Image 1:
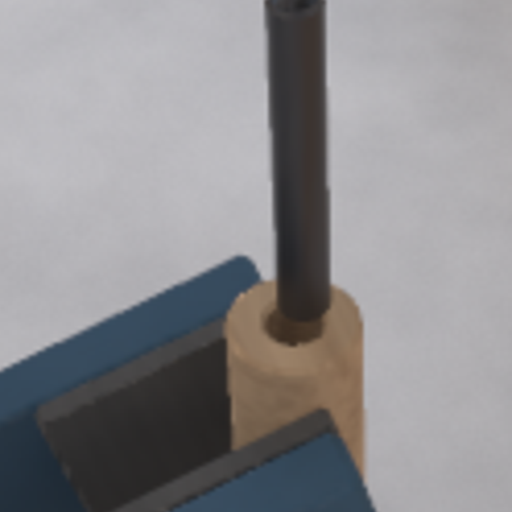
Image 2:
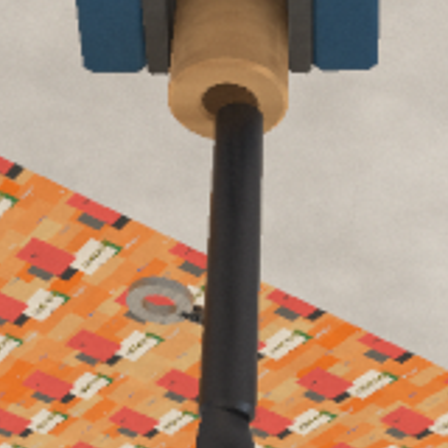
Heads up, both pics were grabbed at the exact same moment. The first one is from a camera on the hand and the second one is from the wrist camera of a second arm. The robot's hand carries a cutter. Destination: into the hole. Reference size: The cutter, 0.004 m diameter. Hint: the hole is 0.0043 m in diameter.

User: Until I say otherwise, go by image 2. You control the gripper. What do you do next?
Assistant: Move the cutter 1 mm to the left and 1 mm nearer to the camera. Then guide it straight in.
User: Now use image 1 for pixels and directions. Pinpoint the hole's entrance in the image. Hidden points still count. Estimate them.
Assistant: [293, 320]
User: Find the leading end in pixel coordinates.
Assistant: [304, 306]
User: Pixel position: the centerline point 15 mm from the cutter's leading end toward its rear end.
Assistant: [299, 146]
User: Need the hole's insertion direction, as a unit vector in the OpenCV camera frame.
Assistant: [0.03, 0.85, 0.52]
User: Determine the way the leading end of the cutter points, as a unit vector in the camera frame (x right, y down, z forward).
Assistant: [0.02, 0.85, 0.52]
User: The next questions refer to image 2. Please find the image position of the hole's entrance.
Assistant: [227, 104]
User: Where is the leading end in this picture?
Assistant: [239, 115]
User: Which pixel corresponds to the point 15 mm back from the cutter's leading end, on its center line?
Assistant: [233, 264]
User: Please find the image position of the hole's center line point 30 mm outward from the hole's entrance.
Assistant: [211, 438]
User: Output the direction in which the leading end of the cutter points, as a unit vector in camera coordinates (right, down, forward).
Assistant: [0.02, -0.72, 0.69]
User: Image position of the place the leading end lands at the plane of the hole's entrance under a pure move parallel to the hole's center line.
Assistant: [239, 113]
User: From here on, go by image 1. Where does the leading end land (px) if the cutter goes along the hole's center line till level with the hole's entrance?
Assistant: [304, 307]
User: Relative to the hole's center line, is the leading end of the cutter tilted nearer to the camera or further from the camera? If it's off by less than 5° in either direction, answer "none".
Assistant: none
